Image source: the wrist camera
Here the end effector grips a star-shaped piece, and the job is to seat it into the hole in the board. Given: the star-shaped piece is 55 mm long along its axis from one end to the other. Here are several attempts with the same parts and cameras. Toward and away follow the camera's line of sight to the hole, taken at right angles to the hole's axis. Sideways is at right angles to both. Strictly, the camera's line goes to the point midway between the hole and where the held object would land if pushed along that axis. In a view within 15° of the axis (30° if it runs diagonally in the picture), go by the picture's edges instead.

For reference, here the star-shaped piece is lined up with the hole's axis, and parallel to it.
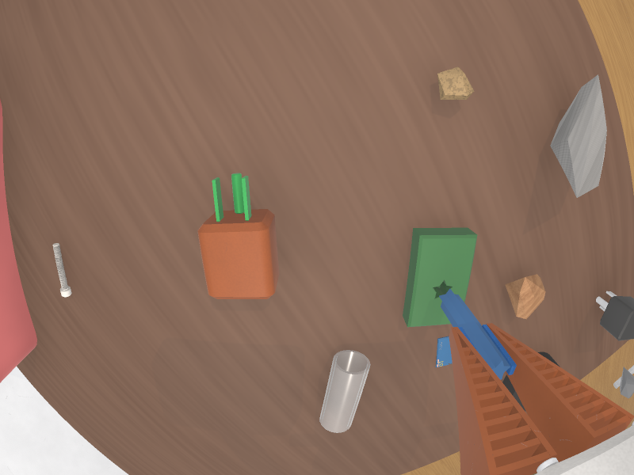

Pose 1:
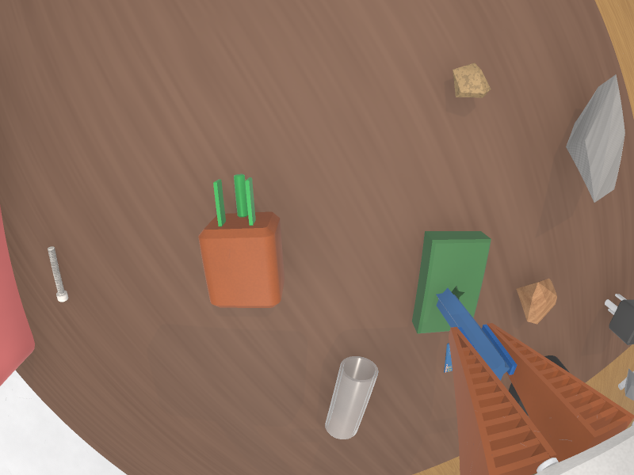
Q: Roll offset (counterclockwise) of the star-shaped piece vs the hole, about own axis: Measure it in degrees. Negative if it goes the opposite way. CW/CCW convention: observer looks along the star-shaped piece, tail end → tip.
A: -7
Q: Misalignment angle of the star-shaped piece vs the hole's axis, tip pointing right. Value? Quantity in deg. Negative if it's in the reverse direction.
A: -2
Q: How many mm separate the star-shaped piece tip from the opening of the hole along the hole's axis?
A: 0.4 mm

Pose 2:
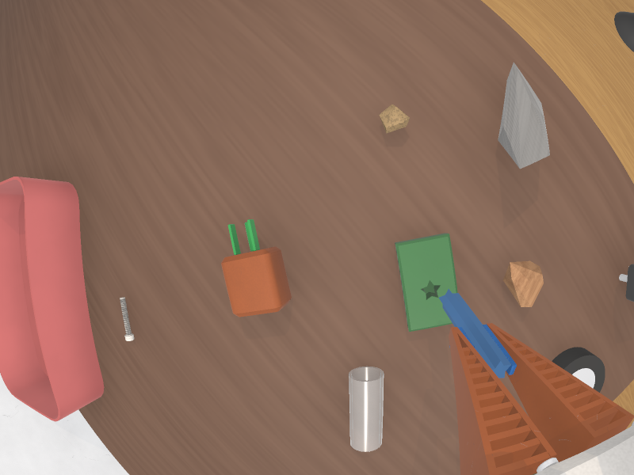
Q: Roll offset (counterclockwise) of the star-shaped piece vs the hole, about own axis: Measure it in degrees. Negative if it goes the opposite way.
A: -2
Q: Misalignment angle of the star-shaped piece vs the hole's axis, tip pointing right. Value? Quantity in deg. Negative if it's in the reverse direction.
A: -11
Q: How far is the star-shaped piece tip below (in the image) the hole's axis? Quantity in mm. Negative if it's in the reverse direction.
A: -1.1
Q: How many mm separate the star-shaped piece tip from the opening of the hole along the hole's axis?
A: 23.9 mm

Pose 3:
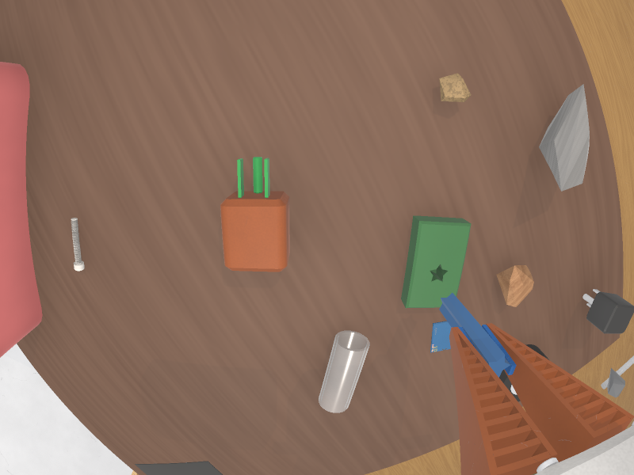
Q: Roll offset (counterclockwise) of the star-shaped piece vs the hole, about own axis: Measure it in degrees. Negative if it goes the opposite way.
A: -12
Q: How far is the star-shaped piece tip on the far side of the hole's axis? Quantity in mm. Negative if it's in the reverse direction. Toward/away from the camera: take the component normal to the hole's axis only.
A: 0.9
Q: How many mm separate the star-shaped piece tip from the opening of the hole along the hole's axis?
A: 25.3 mm

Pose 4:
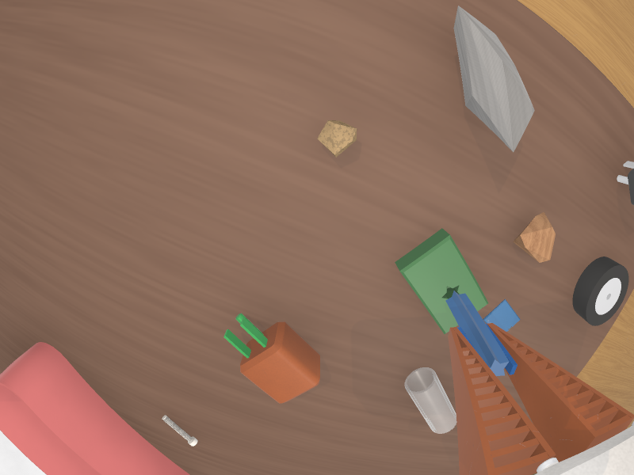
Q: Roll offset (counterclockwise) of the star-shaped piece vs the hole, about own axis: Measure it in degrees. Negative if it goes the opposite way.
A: -16
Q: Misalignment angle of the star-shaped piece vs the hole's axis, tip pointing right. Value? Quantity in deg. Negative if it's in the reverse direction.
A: 3
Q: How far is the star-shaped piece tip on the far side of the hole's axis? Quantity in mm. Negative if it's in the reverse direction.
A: -4.6
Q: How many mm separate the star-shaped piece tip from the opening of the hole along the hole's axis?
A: 12.2 mm

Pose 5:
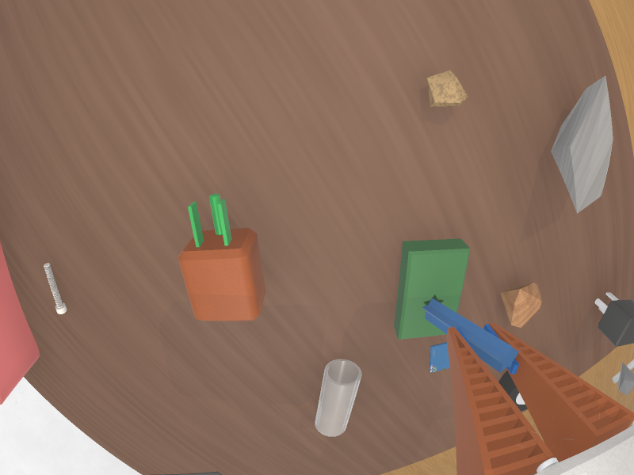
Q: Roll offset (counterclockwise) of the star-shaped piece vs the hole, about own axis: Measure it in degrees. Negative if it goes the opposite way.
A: -2
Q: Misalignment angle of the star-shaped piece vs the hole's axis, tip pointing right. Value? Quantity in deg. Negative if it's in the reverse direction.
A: -18
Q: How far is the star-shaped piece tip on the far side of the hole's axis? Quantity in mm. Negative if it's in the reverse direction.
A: -1.5
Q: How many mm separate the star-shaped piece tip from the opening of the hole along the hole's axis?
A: 3.8 mm

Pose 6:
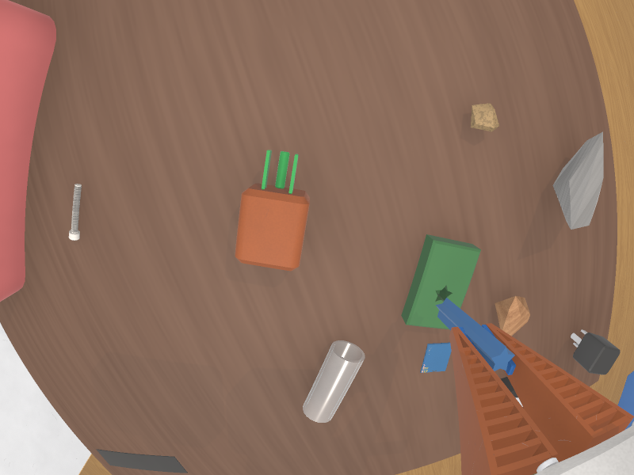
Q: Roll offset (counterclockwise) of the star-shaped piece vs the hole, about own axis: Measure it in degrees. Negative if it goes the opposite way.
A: 8
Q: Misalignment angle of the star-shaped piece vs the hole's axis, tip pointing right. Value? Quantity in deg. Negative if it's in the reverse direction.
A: -5
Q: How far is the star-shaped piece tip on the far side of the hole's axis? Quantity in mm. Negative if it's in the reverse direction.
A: -8.5
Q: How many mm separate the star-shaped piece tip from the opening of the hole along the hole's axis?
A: 22.3 mm

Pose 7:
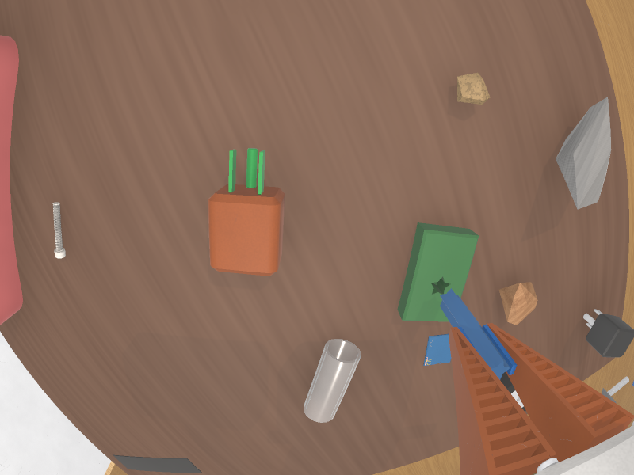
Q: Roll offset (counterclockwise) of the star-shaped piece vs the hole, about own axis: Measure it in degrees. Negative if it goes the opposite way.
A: 0
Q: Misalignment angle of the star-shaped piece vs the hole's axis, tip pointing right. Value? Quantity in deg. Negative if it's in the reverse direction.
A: 0
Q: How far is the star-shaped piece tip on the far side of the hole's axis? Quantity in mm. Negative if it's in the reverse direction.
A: 0.0
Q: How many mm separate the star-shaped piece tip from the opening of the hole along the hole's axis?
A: 12.1 mm
